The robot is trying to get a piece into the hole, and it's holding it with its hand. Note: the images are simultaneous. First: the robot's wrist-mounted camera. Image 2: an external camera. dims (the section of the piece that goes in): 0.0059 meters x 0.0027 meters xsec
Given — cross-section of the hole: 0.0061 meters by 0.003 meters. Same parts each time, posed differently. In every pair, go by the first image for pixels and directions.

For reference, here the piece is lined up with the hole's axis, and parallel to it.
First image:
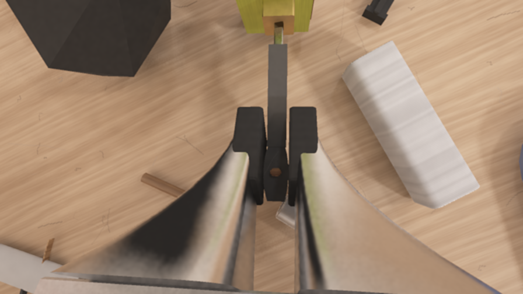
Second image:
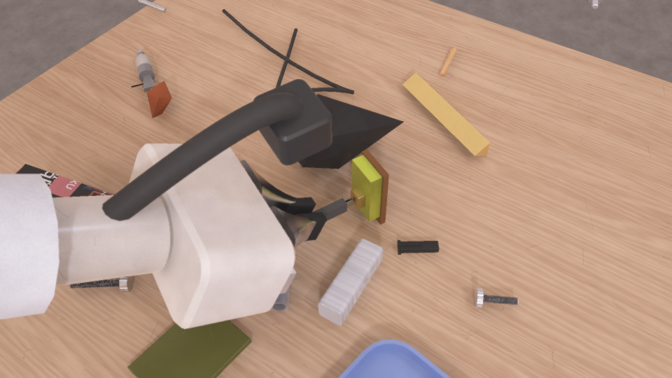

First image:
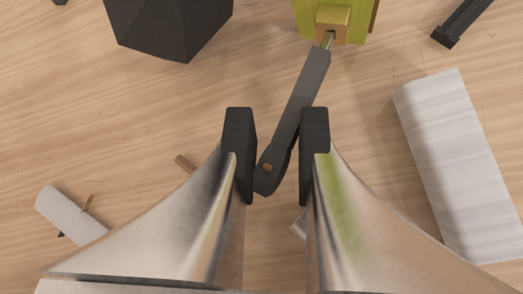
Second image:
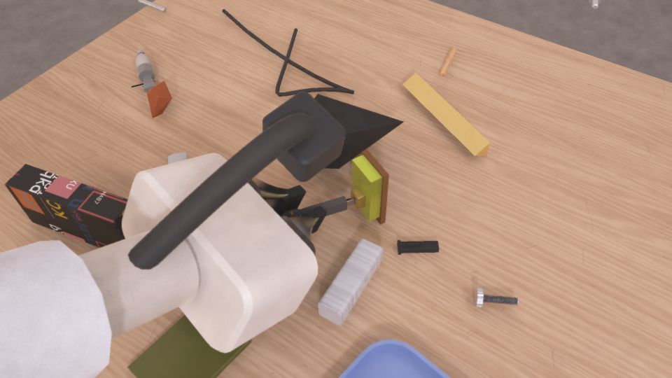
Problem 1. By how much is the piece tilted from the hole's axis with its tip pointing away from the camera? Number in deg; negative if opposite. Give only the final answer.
-2
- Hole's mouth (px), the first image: (330, 34)

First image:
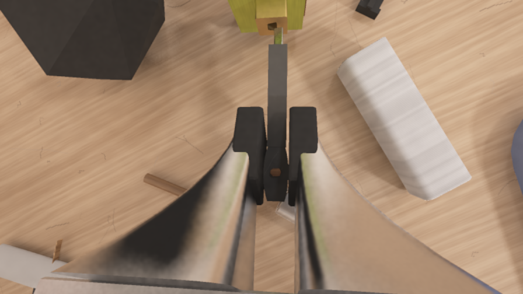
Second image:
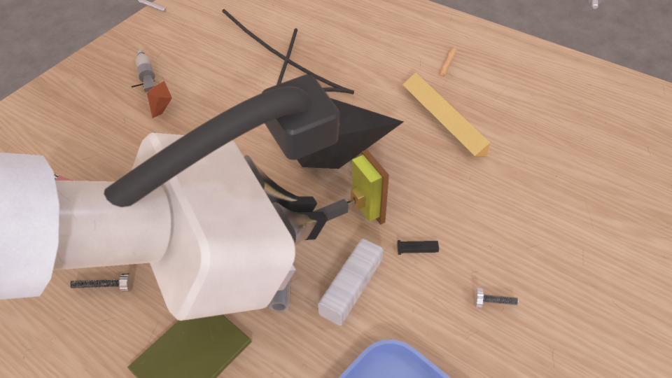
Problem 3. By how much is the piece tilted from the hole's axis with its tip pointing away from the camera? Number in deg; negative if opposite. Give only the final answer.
2
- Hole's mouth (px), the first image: (272, 26)

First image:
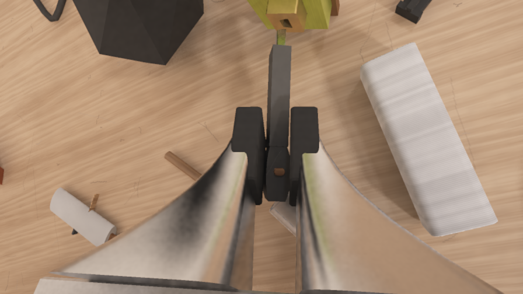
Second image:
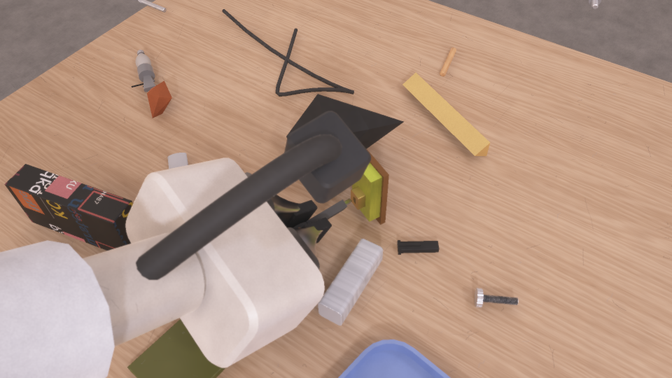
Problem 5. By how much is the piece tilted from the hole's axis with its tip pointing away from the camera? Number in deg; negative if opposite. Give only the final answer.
5
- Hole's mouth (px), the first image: (285, 23)
